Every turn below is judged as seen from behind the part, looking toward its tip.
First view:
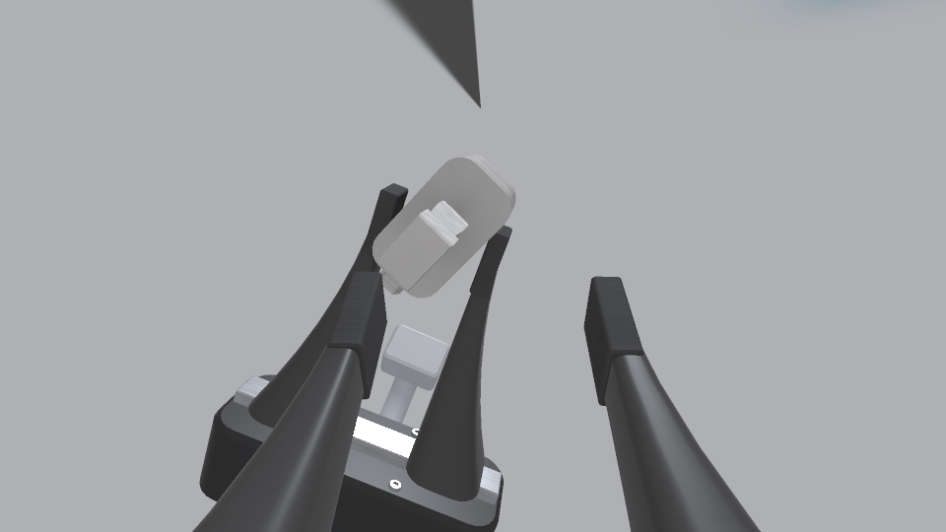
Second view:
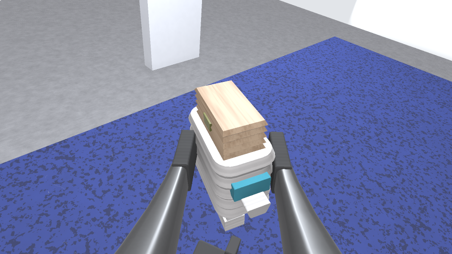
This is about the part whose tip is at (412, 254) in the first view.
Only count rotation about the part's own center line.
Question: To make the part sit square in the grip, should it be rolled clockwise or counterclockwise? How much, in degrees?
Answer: 24 deg clockwise

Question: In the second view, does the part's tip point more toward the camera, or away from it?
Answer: Away
